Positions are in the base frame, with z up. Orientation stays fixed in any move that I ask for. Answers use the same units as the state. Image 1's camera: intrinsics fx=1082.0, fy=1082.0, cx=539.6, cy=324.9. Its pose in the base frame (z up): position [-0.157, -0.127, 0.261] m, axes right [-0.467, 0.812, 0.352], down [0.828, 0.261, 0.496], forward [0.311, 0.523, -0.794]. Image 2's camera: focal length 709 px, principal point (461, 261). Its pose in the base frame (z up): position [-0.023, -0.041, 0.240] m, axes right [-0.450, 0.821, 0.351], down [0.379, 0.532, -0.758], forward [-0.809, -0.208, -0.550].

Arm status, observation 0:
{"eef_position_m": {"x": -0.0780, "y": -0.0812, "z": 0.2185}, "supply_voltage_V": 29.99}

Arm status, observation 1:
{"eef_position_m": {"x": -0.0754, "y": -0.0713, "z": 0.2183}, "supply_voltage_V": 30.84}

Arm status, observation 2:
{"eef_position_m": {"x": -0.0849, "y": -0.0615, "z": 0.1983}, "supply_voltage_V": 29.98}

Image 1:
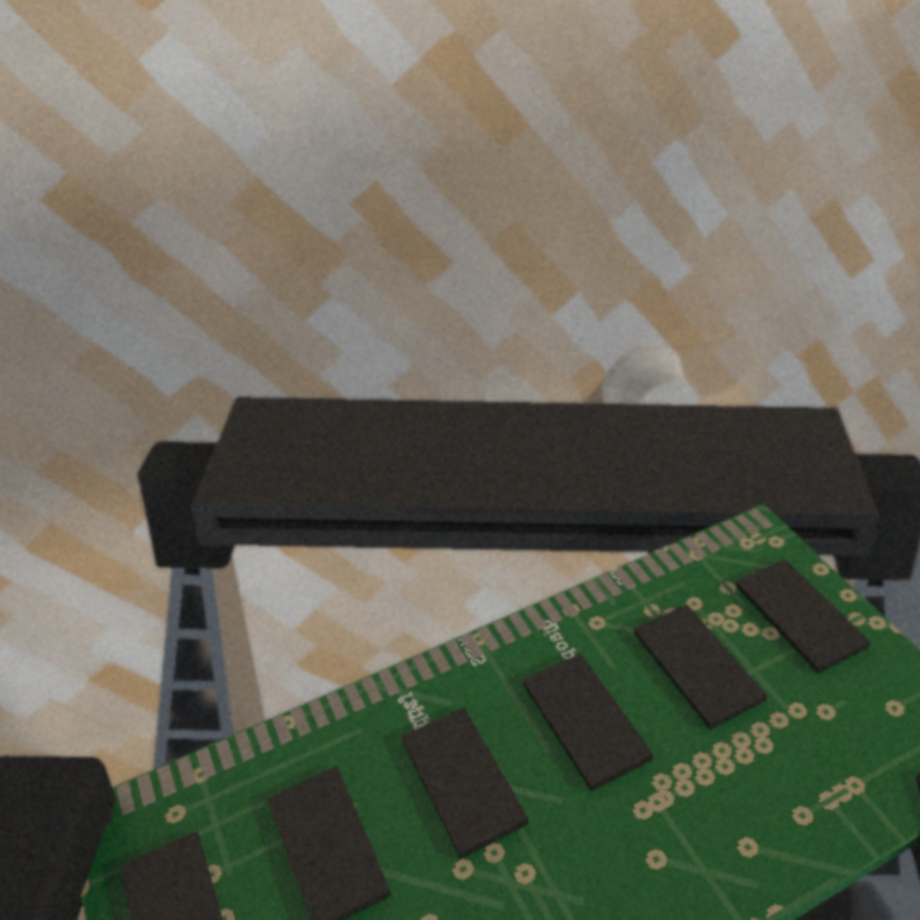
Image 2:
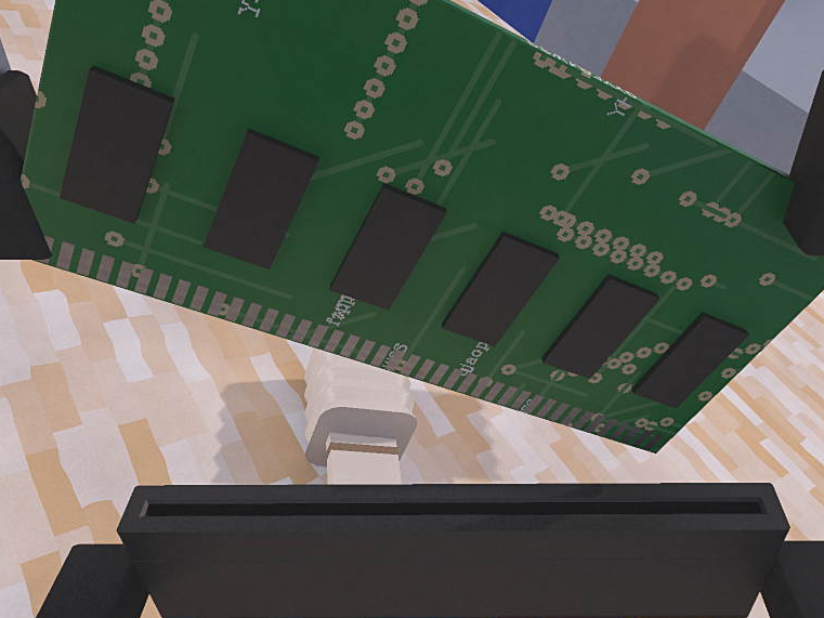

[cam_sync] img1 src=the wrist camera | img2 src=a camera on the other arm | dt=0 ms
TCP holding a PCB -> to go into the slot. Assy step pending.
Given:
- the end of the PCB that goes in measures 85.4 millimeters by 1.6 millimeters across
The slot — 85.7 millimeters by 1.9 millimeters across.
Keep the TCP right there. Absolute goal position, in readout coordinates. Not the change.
{"x": -0.0849, "y": -0.0615, "z": 0.1983}
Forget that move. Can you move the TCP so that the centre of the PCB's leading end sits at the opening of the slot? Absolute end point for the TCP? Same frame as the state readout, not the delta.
{"x": -0.0890, "y": -0.0452, "z": 0.1798}
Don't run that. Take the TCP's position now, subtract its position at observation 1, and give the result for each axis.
{"x": -0.0095, "y": 0.0098, "z": -0.0200}
